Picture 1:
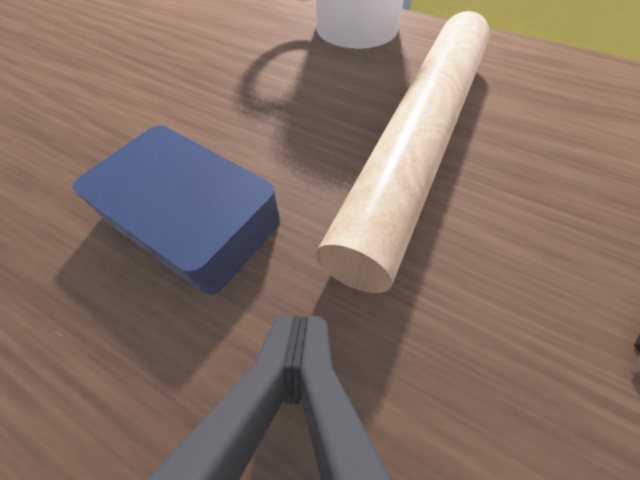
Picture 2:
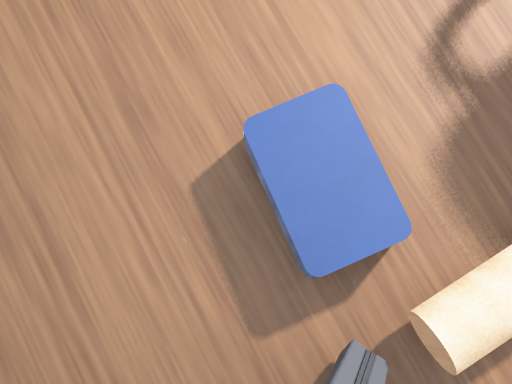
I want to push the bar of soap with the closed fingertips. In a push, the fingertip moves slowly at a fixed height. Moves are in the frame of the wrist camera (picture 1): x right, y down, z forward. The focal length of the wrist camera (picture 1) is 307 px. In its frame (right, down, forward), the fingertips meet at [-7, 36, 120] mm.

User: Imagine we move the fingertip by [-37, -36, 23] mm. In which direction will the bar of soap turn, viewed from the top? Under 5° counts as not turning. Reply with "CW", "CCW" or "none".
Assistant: none

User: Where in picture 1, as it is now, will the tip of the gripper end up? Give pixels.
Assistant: [224, 239]
